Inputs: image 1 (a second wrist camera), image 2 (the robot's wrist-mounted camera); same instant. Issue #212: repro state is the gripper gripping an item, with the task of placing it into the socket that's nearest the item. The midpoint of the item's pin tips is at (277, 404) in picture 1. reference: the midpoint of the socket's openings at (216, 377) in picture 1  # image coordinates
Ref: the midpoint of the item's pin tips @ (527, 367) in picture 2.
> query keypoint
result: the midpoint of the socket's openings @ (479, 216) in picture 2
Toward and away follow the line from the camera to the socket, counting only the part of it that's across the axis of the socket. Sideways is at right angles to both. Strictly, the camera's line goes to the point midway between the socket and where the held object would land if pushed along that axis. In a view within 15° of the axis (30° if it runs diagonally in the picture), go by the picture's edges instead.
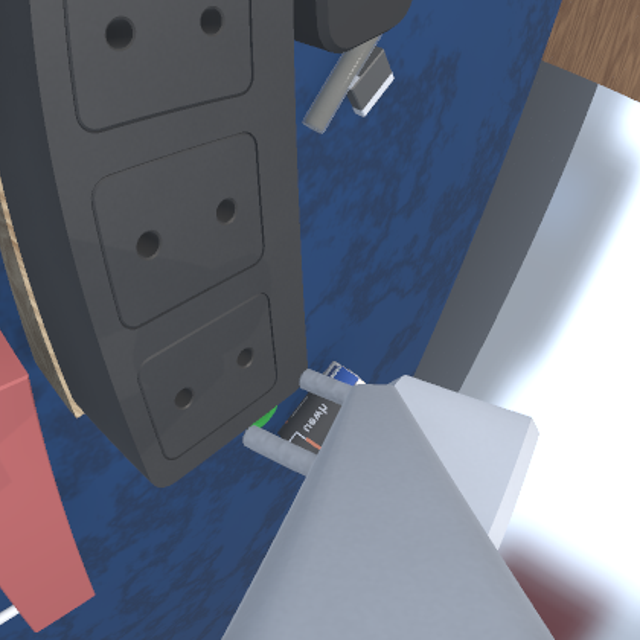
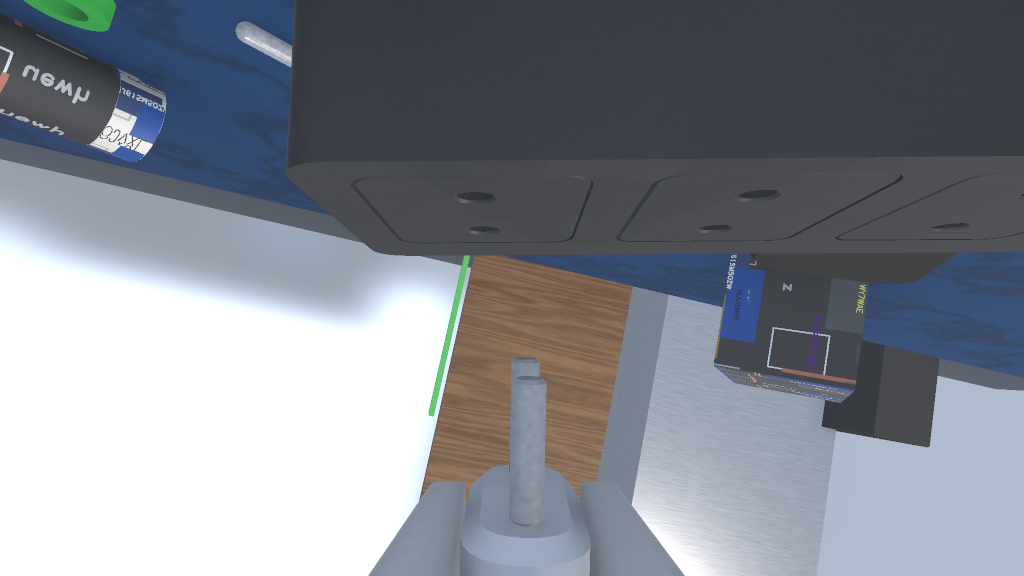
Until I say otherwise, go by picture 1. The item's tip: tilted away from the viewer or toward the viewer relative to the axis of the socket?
toward
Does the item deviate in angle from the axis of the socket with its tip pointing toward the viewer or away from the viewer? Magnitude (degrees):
6 degrees toward
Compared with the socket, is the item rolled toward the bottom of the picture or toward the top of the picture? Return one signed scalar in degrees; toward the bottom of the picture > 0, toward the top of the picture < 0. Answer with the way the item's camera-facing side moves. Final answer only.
-1
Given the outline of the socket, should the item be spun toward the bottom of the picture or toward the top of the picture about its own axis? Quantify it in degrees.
1 degree down
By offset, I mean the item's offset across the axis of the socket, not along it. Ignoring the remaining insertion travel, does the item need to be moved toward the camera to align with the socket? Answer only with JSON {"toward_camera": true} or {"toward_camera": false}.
{"toward_camera": false}
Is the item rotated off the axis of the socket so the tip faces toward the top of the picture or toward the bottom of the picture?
down
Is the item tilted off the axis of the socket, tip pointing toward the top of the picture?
no
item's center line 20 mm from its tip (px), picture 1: (368, 444)
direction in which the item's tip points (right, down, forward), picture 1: [-0.88, -0.26, 0.39]
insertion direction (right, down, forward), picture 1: [-0.80, -0.30, 0.52]
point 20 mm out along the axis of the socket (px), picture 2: (479, 349)
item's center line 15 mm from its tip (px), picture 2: (524, 472)
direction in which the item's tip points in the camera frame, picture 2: [0.02, -1.00, -0.01]
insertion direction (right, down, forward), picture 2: [0.00, -0.99, 0.15]
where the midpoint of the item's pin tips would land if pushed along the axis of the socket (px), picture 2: (526, 212)
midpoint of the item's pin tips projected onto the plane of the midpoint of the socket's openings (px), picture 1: (205, 358)
